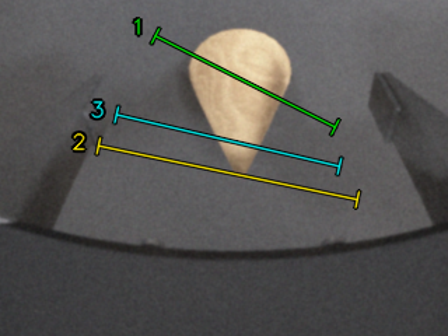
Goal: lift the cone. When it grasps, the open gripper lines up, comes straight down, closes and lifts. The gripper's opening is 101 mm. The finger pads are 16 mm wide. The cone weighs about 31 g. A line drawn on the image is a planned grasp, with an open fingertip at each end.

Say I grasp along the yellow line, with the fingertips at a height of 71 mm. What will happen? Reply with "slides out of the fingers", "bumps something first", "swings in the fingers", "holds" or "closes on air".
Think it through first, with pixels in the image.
Open fingertips: (98, 145) and (357, 199)
Way in: clear.
Between the pads: nothing. They close 3 mm short of it.
Answer: closes on air
